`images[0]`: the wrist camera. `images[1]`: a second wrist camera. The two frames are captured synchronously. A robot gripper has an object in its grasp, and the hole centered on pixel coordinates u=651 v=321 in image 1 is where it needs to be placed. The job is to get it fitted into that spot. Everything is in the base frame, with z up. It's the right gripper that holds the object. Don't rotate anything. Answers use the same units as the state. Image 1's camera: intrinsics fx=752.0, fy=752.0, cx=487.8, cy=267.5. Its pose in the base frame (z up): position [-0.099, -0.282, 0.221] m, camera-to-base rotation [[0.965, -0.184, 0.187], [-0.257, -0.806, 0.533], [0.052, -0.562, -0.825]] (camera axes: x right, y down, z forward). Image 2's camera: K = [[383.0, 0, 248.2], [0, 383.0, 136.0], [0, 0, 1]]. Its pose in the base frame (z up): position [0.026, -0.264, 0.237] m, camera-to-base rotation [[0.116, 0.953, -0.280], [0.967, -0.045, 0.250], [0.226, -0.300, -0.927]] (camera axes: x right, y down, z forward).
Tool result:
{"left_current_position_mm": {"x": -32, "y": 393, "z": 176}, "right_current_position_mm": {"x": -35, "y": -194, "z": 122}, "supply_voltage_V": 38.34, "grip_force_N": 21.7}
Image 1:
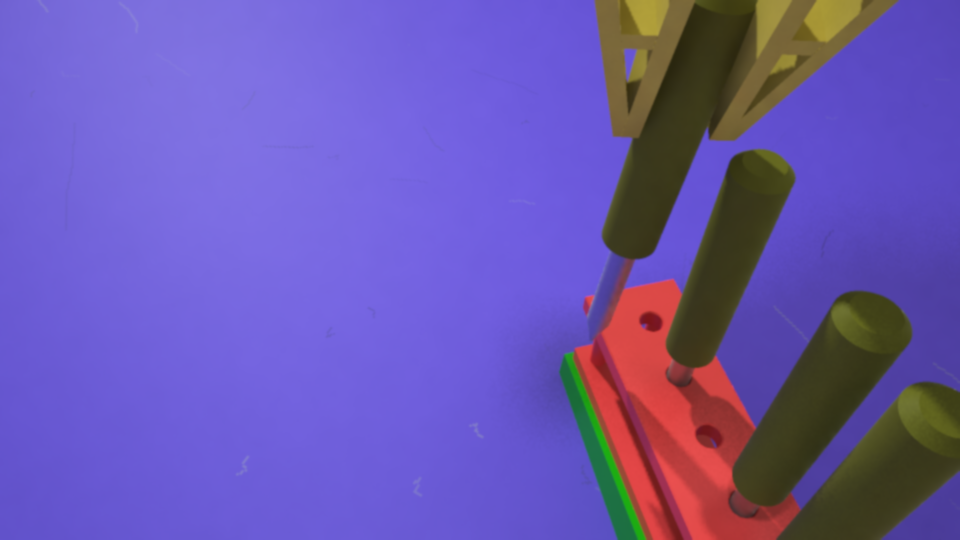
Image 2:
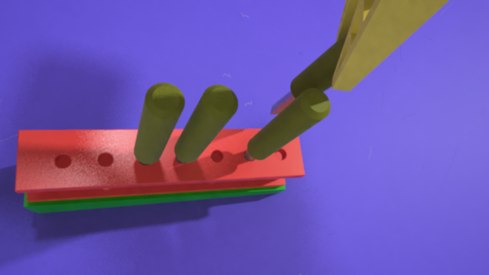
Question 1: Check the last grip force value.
21.7 N

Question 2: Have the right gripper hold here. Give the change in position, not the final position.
{"x": 0, "y": 0, "z": 0}
